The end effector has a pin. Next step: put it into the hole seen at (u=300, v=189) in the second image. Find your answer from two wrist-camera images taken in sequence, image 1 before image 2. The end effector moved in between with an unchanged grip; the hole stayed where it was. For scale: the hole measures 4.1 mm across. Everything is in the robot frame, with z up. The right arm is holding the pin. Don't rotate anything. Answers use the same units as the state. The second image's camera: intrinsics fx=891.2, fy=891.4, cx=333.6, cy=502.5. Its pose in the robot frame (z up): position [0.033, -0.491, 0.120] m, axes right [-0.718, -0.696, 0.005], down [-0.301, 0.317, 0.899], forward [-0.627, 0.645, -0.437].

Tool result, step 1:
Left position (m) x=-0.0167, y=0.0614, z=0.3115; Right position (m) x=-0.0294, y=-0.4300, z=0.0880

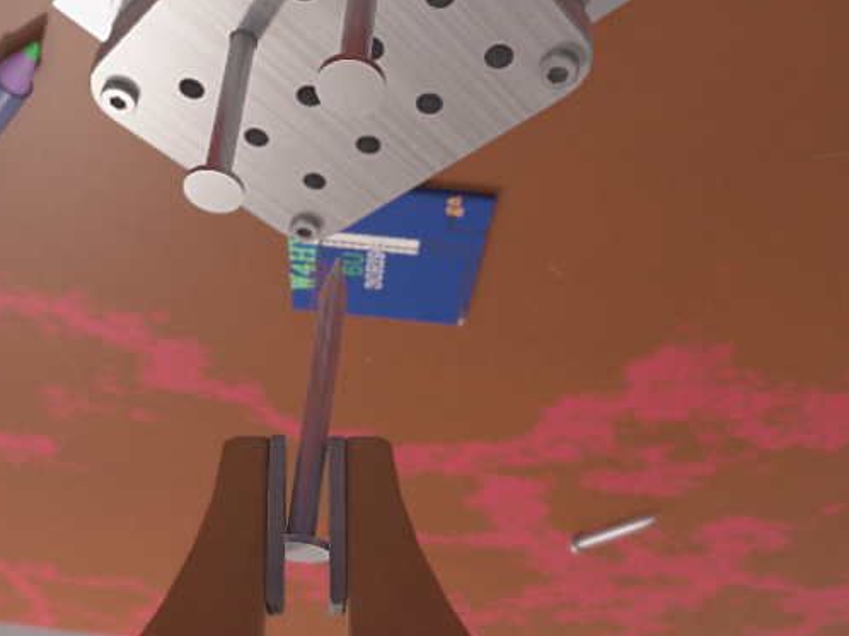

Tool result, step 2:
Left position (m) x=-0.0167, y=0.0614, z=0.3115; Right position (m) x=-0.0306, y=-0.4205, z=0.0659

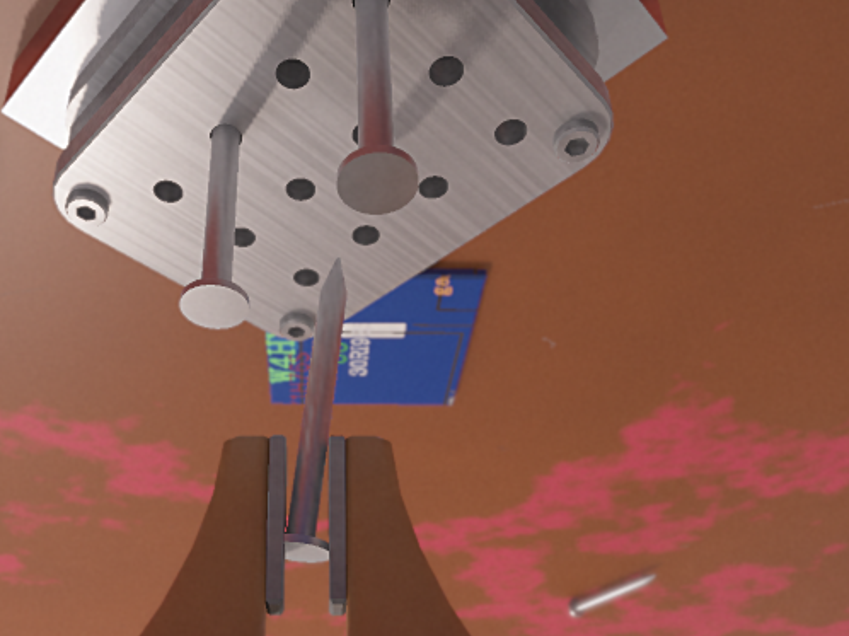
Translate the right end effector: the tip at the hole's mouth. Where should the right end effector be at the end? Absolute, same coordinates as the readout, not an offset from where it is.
x=-0.0258, y=-0.4181, z=0.0552
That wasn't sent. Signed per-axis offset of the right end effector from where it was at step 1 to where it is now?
x=-0.0012, y=0.0095, z=-0.0221
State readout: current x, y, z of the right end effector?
x=-0.0306, y=-0.4205, z=0.0659
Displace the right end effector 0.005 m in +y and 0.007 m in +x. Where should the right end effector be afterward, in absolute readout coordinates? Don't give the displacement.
x=-0.0236, y=-0.4155, z=0.0659
